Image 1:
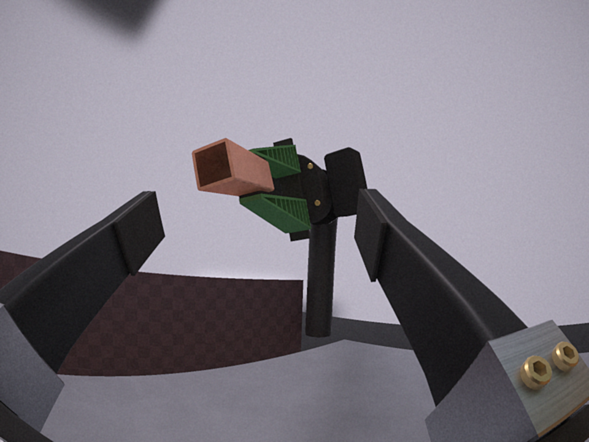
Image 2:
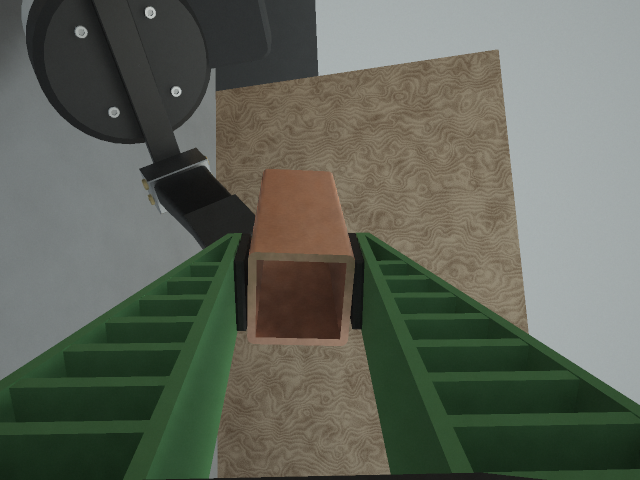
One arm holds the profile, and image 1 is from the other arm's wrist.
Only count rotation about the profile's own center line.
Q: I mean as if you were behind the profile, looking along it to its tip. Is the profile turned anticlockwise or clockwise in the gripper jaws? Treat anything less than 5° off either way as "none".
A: none
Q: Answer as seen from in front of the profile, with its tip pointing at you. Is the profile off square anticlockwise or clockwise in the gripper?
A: Anticlockwise
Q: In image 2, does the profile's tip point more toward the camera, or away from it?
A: Away
